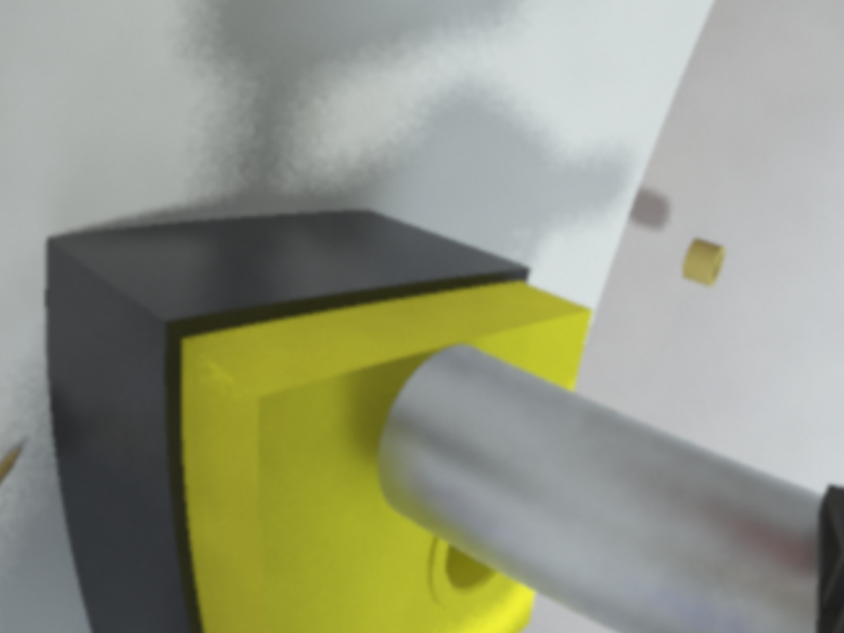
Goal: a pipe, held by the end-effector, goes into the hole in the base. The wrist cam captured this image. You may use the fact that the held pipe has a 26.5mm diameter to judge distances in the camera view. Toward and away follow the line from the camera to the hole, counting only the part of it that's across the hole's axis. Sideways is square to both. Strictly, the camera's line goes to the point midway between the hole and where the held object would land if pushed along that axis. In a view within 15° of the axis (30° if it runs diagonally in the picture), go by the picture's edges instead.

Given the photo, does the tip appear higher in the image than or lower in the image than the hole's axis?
Higher

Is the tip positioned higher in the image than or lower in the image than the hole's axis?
Higher

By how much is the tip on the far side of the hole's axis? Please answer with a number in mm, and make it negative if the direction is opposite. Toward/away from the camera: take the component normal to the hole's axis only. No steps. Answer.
-42

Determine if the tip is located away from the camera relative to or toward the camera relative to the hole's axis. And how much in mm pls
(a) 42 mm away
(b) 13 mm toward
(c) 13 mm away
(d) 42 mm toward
d
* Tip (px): (440, 432)
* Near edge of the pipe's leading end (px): (395, 400)
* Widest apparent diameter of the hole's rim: 132 px
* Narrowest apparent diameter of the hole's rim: 58 px
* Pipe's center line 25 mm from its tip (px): (583, 504)
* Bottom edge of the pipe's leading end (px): (399, 513)
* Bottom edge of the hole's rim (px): (462, 590)
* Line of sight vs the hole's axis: 64°
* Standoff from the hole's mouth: 6 mm
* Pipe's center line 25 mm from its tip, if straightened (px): (583, 504)
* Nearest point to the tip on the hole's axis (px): (513, 544)
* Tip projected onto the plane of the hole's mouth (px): (410, 416)
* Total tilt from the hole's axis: 0°
